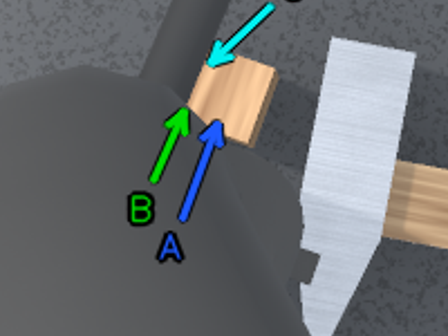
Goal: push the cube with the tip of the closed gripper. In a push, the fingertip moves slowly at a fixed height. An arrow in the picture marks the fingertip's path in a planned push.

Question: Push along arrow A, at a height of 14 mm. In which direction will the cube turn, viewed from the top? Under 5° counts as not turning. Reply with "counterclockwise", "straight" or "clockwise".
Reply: straight
